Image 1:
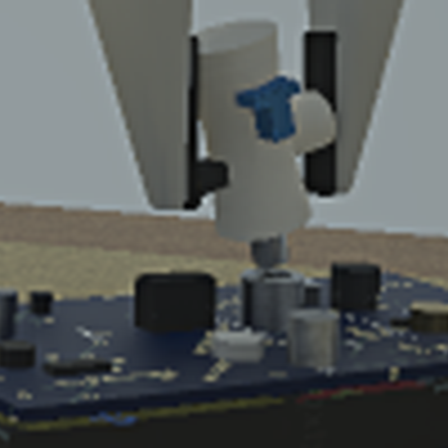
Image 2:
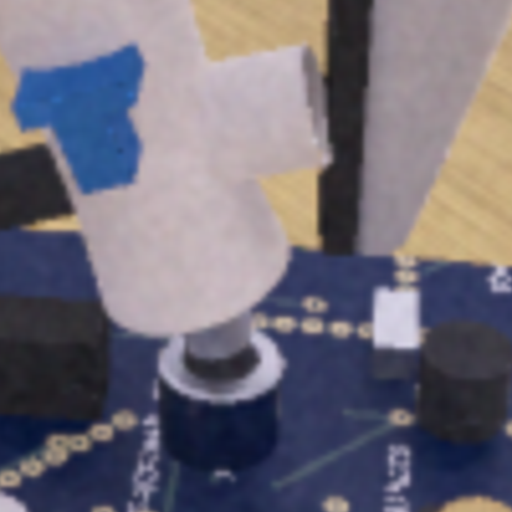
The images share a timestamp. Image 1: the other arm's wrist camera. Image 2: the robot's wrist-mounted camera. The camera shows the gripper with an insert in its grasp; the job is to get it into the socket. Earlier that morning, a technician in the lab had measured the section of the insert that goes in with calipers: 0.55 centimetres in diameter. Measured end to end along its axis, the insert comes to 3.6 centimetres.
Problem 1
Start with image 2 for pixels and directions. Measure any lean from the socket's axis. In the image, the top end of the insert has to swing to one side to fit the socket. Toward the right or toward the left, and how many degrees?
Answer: Toward the right, 18°
